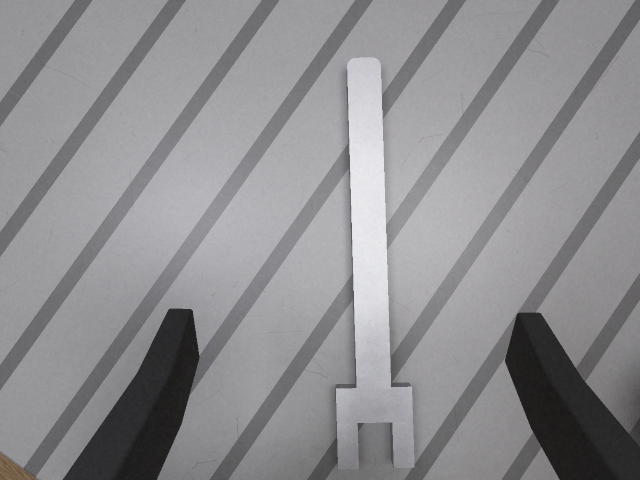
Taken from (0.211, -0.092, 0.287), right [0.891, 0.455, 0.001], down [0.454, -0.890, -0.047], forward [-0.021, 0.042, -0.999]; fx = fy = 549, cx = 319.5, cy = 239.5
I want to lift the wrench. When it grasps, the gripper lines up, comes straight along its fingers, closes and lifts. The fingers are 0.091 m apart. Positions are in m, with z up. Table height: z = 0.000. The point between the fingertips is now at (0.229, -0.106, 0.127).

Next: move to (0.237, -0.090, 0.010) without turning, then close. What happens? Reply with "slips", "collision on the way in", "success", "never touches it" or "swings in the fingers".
success

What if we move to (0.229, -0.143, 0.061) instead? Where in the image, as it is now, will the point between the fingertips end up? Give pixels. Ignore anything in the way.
(301, 398)

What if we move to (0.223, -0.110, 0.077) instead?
(326, 321)

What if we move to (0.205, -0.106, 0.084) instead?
(289, 292)

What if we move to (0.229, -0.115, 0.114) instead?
(337, 358)

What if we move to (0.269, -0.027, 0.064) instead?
(519, 187)

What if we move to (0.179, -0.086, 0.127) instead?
(232, 197)

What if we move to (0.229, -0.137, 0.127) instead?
(303, 435)

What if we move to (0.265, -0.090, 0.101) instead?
(467, 334)
